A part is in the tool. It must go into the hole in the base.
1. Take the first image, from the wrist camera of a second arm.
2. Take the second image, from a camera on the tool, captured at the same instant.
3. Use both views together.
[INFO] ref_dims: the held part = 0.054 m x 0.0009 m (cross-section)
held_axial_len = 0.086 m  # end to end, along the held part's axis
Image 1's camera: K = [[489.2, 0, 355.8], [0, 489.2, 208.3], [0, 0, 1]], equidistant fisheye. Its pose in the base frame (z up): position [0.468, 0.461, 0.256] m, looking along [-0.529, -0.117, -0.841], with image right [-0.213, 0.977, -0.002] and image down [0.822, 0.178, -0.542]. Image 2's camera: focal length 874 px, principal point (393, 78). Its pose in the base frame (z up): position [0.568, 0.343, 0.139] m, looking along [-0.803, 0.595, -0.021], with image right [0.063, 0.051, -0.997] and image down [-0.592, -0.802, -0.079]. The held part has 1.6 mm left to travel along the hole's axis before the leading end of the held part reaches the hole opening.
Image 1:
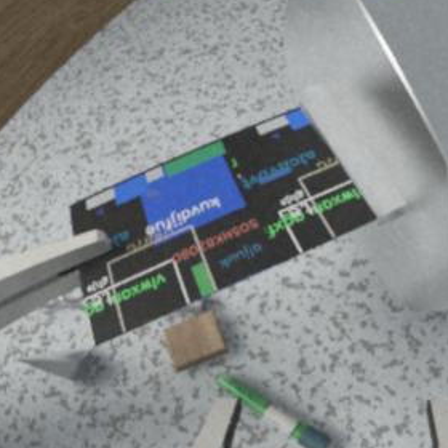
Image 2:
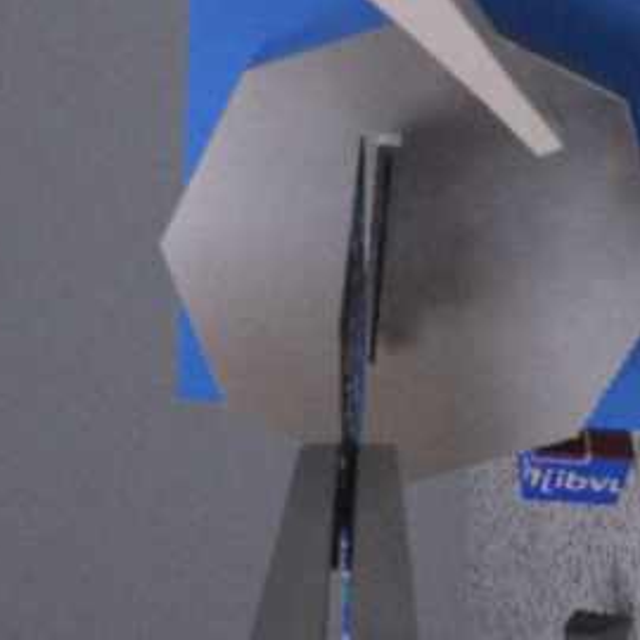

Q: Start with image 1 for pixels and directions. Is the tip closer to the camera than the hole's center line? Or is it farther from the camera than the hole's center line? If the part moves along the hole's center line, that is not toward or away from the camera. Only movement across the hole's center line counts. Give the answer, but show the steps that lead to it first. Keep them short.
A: Image 1: tip at (334, 156), hole at (332, 152)
Image 2: tip at (363, 245), hole at (380, 262)
Let g be the gap along the axis, d the offset away from image 1's camera, and s the offset downward in image 1
s ≈ 1.3 mm
In image 1 it looks 0.0 mm out along the axis: 0.97 g + 0.25 d = 0.0
In image 2 it looks -4.0 mm across the axis (right is positive): 0.77 d + 0.64 s = -4.0
Solving: g = 1.6 mm, d = -6.3 mm
So: closer
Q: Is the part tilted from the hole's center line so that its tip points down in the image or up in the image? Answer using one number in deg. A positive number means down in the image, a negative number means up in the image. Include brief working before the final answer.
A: Tip at (334, 156)
50 mm back along its center line: (183, 221)
If it were straight, that would be at (183, 221)
The difference has a component of 0.0 px up in the image
At about 3.4 px/mm, that's 0.0 / 3.4 = 0.0 mm
Its back end leans asin(0.0 / 50) = 0° that way
So: 0
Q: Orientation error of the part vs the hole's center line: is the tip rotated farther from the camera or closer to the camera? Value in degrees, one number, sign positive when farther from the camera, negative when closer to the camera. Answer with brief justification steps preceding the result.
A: If it were straight, the part would be seen about 75° from end-on
It's seen about 75° from end-on
Its back end leans 75 - 75 = 0°
So: 0
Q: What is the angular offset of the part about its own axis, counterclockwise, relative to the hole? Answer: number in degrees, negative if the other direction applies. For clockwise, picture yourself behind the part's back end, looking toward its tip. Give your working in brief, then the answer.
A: Across its tip, its midline runs from (301, 109) to (375, 214)
Matched to the hole, that would run from (301, 105) to (375, 218)
So it's rolled about 5° counterclockwise
So: 5
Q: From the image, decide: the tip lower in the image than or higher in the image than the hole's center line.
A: lower
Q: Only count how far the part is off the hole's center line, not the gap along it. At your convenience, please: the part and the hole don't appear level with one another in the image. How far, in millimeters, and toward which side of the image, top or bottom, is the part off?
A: Toward the bottom, 1.3 mm
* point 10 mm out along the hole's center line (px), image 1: (304, 164)
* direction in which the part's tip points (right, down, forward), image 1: [0.88, -0.40, 0.25]
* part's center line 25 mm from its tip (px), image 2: (360, 294)
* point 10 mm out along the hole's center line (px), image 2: (379, 281)
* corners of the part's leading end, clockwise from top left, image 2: (360, 142), (364, 142), (366, 342), (362, 342)
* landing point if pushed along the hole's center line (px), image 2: (363, 242)
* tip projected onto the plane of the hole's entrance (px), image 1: (339, 154)
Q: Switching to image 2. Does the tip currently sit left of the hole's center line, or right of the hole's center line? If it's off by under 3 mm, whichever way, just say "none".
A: left
